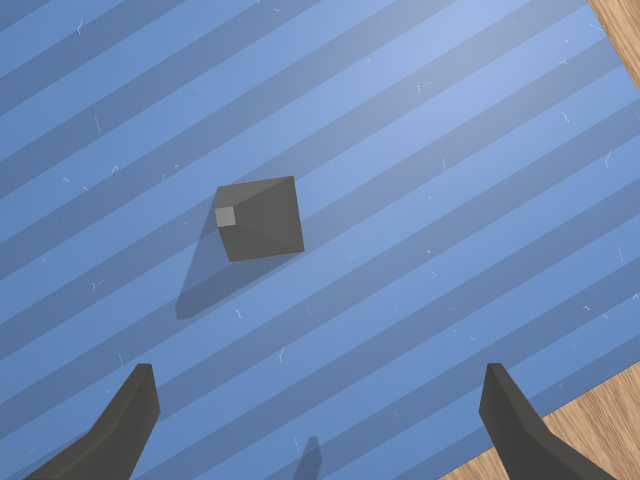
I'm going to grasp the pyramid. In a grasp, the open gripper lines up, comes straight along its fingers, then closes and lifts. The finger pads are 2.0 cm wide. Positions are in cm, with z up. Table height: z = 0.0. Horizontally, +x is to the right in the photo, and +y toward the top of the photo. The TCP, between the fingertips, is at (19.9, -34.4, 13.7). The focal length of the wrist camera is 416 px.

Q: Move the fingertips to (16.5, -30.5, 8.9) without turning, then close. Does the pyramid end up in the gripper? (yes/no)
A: no

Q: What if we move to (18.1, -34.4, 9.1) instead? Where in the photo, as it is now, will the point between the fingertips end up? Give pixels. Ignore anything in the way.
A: (277, 346)

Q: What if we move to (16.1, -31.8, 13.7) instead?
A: (196, 308)

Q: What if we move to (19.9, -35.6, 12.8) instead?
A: (319, 416)

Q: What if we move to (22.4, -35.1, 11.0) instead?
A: (386, 381)
